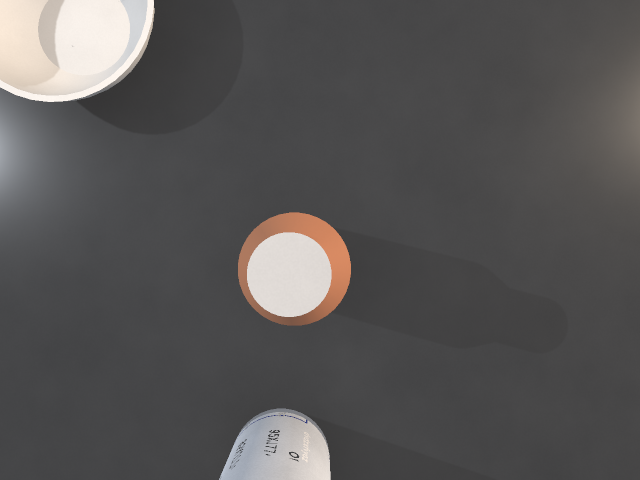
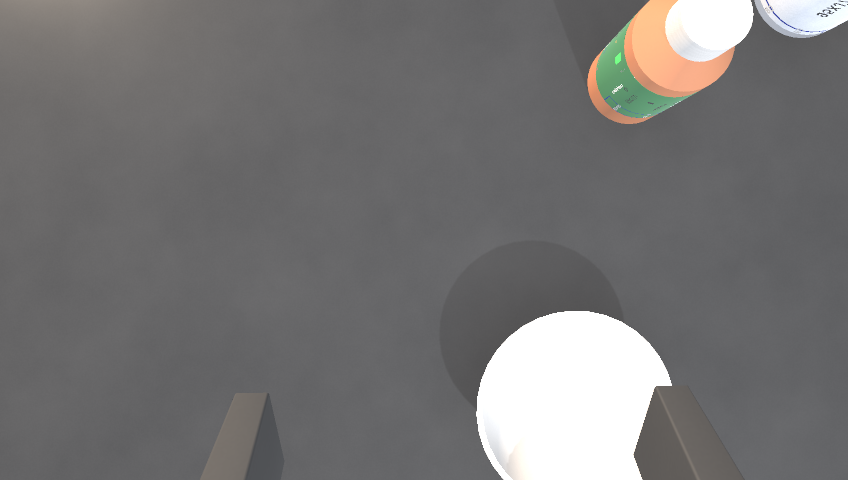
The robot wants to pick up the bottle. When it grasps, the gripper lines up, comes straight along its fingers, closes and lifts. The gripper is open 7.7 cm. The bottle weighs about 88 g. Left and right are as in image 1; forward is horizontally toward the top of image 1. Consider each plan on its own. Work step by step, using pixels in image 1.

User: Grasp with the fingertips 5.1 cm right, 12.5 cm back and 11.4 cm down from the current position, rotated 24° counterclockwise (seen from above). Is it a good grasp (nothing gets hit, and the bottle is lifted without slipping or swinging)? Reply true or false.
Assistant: Open fingertips: (289, 281) and (323, 75)
Their height above the table: 7.7 cm
Way in: a finger hits the bottle at (248, 280).
Answer: false

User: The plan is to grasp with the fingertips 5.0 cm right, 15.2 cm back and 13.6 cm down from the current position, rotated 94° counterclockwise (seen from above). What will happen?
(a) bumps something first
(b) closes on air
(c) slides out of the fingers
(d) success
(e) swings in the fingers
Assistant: Open fingertips: (227, 204) and (386, 295)
Their height above the table: 5.5 cm
Way in: clear.
The fingers overlap it by 4.4 cm from their tips.
Width at the pads: 4.4 cm
Once gripped, the pads press on it head-on.
Weight: about 88 g
Center of mass: (297, 265)
The pads can hold that.
Answer: d

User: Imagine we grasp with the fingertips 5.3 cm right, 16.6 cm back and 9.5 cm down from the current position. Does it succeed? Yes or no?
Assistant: Open fingertips: (244, 395) and (376, 196)
Their height above the table: 9.6 cm
Way in: clear.
The fingers overlap it by 0.4 cm from their tips.
Width at the pads: 2.7 cm
Once gripped, the pads press on it head-on.
Weight: about 88 g
Center of mass: (297, 265)
The pads can hold that.
Answer: Yes

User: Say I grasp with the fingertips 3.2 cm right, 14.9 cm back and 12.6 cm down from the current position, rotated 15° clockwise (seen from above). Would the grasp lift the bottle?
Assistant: Open fingertips: (186, 307) and (332, 180)
Their height above the table: 6.5 cm
Way in: clear.
The fingers overlap it by 1.1 cm from their tips.
They meet a corner or a slope.
That's too steep for friction to hold.
Answer: No

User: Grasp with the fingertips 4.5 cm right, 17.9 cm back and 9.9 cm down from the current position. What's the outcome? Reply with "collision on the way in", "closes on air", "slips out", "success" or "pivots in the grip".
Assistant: Open fingertips: (226, 430) and (353, 238)
Their height above the table: 9.1 cm
Way in: clear.
The fingers overlap it by 1.0 cm from their tips.
Width at the pads: 2.9 cm
Once gripped, the pads press on it about 10° from head-on.
Weight: about 88 g
Center of mass: (297, 265)
The pads can hold that.
Answer: success
